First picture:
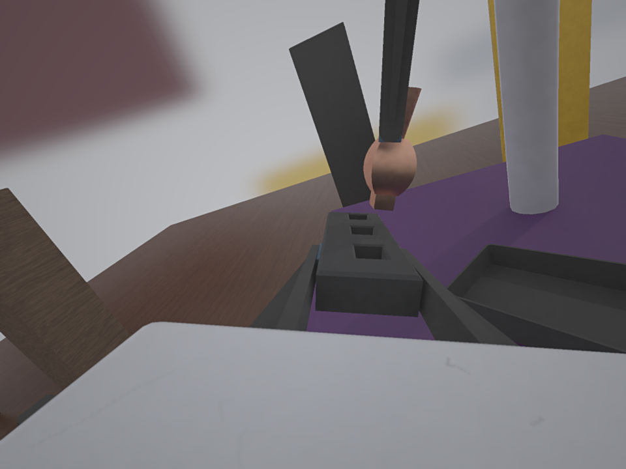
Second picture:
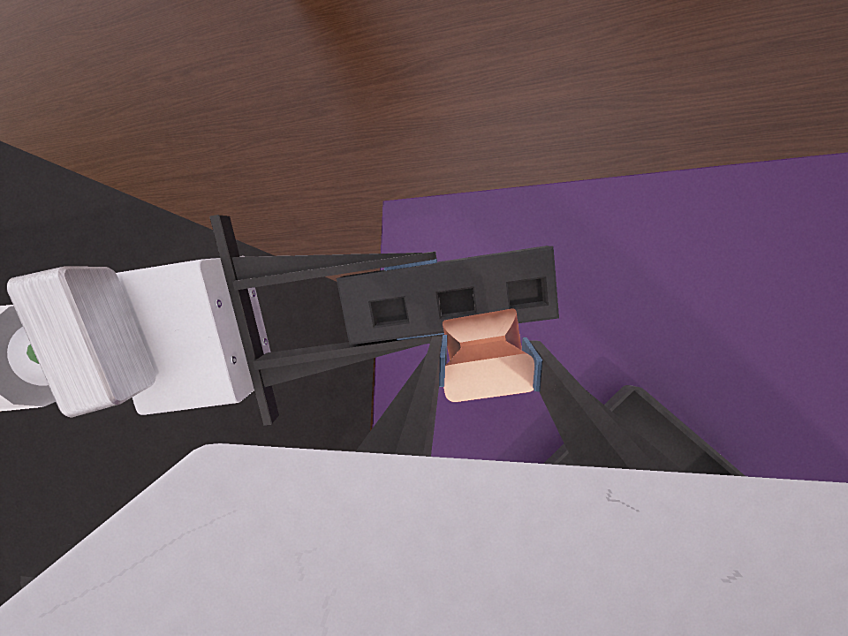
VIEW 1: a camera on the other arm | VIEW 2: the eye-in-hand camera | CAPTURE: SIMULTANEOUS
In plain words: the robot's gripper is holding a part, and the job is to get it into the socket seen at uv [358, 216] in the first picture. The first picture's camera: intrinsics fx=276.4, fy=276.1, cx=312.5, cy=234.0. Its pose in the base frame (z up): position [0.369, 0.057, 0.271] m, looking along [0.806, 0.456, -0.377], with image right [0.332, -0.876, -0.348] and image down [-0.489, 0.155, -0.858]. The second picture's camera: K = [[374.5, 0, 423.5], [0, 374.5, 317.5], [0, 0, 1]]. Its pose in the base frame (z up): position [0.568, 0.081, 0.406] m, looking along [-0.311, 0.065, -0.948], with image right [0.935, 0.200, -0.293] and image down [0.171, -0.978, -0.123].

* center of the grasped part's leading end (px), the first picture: x=380, y=207
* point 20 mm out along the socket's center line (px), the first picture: x=360, y=189
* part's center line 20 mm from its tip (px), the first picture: x=385, y=175
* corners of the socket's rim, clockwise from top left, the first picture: x=348, y=213, x=367, y=214, x=369, y=219, x=349, y=219
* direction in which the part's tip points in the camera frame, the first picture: [-0.09, 0.95, 0.30]
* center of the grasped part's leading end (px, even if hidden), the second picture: x=480, y=324
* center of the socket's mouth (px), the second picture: x=527, y=293
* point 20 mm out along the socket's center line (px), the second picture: x=534, y=299
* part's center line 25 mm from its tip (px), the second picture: x=482, y=340
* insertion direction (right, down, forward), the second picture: [0.09, -0.21, 0.97]
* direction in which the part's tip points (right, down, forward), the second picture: [0.10, -0.29, 0.95]
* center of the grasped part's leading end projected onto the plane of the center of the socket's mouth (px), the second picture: x=479, y=319
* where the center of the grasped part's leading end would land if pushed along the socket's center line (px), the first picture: x=379, y=226
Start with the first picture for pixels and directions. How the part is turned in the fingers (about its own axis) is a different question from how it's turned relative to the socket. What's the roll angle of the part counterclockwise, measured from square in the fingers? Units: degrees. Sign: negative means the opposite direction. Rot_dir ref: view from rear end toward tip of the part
12
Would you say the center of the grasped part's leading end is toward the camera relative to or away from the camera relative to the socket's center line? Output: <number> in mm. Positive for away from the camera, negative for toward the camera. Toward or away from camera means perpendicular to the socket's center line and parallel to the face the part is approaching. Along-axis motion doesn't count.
-27
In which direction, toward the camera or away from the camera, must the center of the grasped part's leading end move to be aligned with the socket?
away
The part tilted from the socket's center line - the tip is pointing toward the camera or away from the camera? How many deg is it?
1 degree away
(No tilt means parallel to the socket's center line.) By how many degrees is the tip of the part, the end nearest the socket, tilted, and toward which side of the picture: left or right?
4° to the left
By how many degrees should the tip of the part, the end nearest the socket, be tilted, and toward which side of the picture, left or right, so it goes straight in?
4° to the right
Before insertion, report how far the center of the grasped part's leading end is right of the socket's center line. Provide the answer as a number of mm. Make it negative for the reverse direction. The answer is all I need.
14
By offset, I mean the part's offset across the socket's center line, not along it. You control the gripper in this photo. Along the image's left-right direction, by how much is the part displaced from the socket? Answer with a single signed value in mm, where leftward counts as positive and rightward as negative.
-14 mm
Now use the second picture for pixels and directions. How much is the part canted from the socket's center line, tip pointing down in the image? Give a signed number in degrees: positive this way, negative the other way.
-4
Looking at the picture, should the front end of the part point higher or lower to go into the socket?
lower
